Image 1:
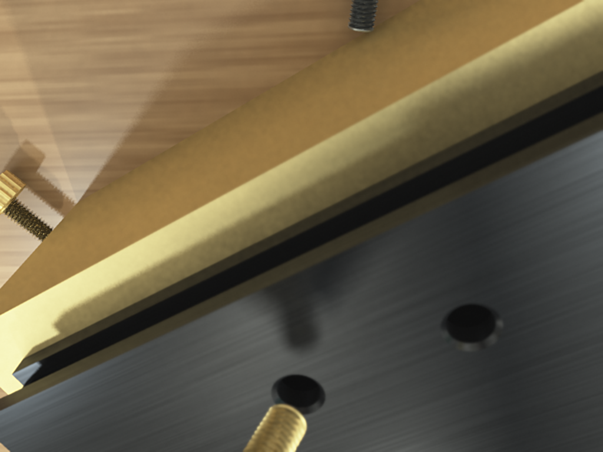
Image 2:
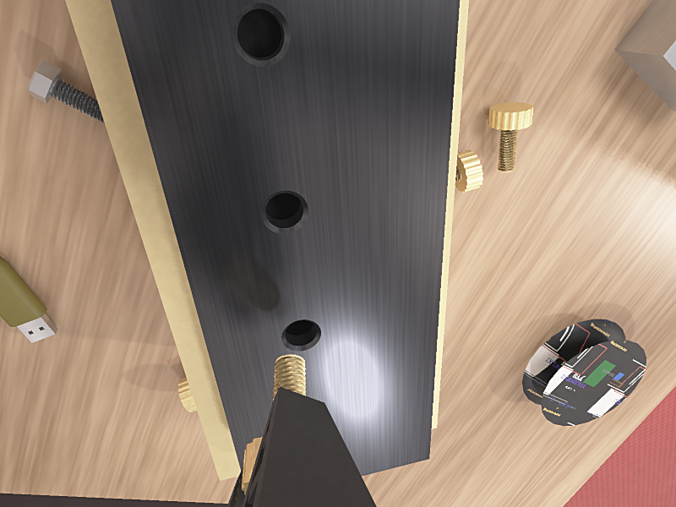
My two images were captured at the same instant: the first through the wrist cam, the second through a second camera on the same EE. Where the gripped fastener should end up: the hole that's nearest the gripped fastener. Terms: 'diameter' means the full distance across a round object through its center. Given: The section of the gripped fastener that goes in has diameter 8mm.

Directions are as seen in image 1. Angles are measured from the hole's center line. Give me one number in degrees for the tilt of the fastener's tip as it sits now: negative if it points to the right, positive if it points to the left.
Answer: -17°
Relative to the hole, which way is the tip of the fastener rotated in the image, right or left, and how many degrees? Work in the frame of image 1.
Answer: Right, 17 degrees
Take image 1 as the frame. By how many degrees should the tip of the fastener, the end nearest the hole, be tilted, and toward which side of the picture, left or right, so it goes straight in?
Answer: 17° to the left
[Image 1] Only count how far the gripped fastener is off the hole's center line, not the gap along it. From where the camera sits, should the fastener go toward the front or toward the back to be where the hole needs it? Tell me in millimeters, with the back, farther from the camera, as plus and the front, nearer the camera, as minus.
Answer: +5 mm
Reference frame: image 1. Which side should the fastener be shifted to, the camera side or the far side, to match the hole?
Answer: The far side, 5 mm.
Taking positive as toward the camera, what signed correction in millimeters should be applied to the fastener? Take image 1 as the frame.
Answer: -5 mm
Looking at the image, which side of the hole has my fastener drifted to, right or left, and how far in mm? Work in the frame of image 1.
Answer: Left, 1 mm
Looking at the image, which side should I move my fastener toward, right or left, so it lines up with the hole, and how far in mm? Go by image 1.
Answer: Right, 1 mm
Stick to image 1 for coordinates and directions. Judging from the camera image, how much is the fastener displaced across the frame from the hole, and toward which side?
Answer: 1 mm toward the left
